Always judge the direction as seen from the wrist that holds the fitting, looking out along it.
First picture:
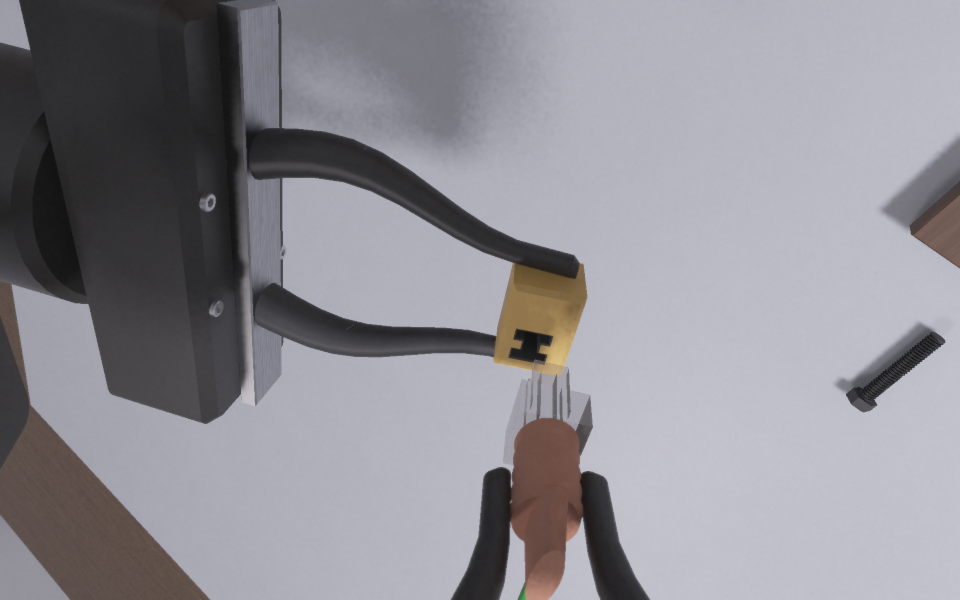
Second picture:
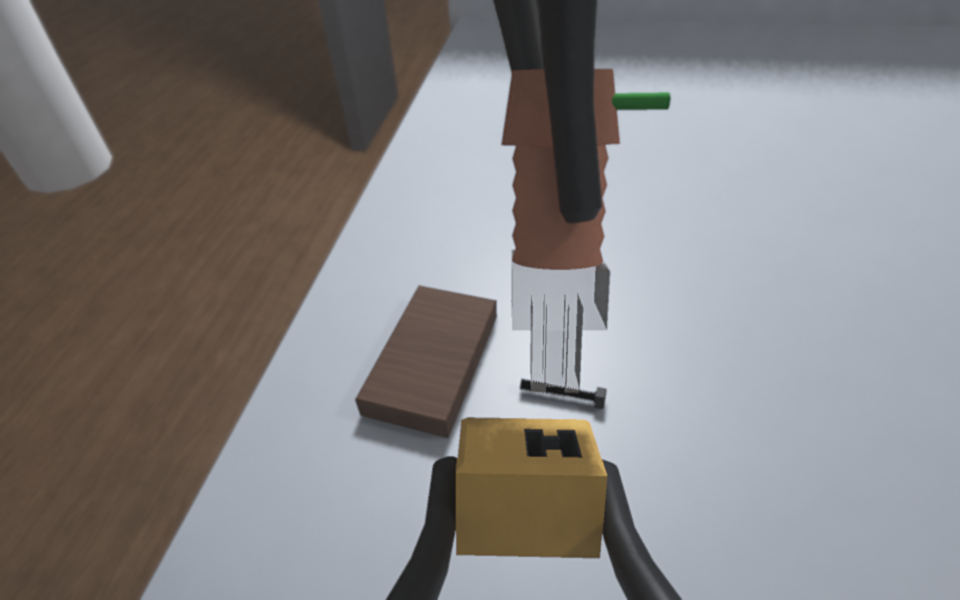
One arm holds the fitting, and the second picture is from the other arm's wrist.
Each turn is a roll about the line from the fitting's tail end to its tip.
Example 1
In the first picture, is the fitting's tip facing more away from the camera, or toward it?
away
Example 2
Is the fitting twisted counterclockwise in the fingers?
no
